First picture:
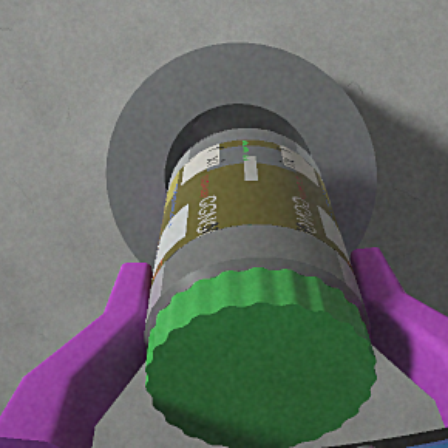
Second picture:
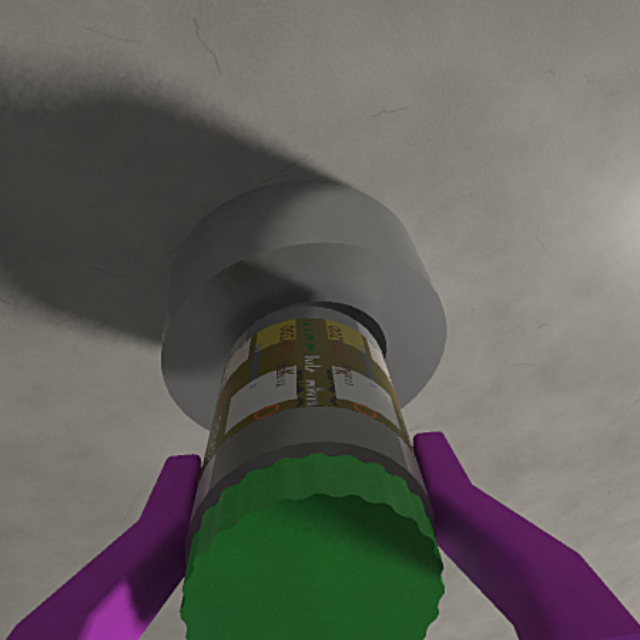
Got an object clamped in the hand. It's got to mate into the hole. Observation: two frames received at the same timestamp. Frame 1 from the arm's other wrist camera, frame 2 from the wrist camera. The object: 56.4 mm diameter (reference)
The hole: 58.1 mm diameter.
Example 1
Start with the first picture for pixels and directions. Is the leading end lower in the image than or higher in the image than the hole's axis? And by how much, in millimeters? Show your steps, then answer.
Leading end at (246, 197), hole at (239, 179)
Gap along the axis ≈ 12.2 mm
Pushed straight in, it lands at (248, 190)
Its miss has a component of 11.2 px toward the bottom of the picture
Scale that way ≈ 2.57 px/mm
Offset = 11.2 / 2.57 = 4.4 mm
=> lower, 4.4 mm
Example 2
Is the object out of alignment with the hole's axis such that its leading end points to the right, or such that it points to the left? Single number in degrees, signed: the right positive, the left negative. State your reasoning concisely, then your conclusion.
Leading end at (246, 197)
50 mm back along its center line: (252, 283)
If it were straight, that would be at (235, 234)
The difference has a component of 15.7 px to the right
At about 3.58 px/mm, that's 15.7 / 3.58 = 4.4 mm
Its rear end leans asin(4.4 / 50) = 5° that way, so its leading end points to the left
=> -5
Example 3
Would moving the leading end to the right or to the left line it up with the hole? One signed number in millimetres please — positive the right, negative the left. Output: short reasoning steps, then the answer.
Leading end at (246, 197), hole at (239, 179)
Gap along the axis ≈ 12.2 mm
Pushed straight in, it lands at (248, 190)
Its miss has a component of 9.0 px to the right
Scale that way ≈ 2.61 px/mm
Offset = 9.0 / 2.61 = 3.4 mm
=> -3.4
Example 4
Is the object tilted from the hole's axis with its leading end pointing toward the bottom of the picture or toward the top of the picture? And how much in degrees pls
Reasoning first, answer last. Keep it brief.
Leading end at (246, 197)
50 mm back along its center line: (252, 283)
If it were straight, that would be at (235, 234)
The difference has a component of 51.8 px toward the bottom of the picture
At about 3.36 px/mm, that's 51.8 / 3.36 = 15.4 mm
Its rear end leans asin(15.4 / 50) = 18° that way, so its leading end points toward the top of the picture
=> up, 18 deg
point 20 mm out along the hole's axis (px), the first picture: (234, 189)
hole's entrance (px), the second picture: (311, 360)
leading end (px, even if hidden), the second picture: (306, 377)
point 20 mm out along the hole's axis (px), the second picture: (318, 402)
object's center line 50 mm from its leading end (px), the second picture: (310, 472)
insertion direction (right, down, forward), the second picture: [-0.21, -0.58, 0.79]
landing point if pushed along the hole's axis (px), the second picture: (302, 353)
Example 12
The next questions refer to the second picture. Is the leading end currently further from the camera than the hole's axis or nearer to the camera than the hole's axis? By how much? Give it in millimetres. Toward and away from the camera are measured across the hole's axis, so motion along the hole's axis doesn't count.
nearer, 4.8 mm
